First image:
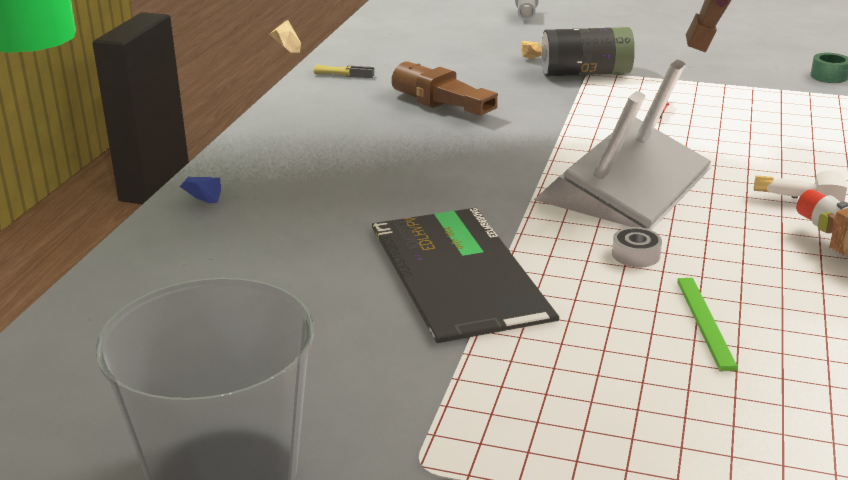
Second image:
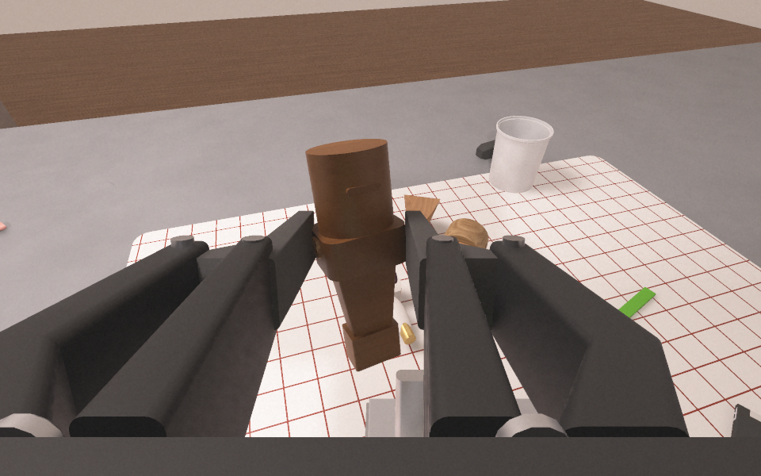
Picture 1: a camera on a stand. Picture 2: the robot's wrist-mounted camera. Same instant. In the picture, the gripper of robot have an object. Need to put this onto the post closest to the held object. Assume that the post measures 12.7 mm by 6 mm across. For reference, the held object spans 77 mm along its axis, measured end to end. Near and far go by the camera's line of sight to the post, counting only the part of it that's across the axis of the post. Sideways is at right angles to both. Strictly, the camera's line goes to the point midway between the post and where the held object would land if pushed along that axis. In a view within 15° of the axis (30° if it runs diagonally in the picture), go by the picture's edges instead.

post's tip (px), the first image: [678, 64]
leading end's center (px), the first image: [695, 43]
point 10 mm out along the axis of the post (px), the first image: [685, 49]
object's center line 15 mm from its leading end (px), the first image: [707, 19]
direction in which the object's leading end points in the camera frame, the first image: [-0.30, 0.78, 0.54]
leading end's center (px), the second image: [373, 354]
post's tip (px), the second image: [412, 375]
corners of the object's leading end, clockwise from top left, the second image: [346, 354], [388, 338], [401, 355], [357, 373]
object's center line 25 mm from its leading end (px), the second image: [366, 297]
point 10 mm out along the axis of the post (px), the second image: [413, 354]
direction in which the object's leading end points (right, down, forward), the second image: [0.09, 0.91, 0.40]
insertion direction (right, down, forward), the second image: [0.00, 0.92, 0.39]
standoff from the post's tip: 9 mm
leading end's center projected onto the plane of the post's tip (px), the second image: [373, 373]
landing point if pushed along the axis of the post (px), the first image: [688, 57]

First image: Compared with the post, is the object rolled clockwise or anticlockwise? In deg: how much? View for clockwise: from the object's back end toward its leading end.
25° anticlockwise

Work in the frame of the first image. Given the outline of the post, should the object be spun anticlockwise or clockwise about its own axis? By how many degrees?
25° clockwise

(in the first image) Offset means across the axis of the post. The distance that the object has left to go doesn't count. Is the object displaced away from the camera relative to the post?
Yes

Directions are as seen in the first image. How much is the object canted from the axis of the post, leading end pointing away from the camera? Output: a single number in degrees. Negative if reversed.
-6

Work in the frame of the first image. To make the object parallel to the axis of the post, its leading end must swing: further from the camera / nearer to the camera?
further

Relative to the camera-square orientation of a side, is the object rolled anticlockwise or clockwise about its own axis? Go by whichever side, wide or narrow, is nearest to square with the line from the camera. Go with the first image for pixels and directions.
anticlockwise

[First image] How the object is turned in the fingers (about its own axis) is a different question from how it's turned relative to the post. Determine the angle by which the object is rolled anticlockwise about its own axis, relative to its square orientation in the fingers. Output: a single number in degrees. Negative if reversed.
25

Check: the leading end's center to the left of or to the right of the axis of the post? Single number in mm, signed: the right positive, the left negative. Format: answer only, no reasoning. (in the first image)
4

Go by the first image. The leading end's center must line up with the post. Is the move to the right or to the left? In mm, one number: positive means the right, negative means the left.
-4

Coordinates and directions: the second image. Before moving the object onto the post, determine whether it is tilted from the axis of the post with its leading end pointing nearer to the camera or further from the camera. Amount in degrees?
1° further

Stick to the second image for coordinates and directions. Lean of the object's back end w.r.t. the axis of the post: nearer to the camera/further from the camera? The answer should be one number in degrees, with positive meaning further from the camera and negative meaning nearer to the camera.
-1
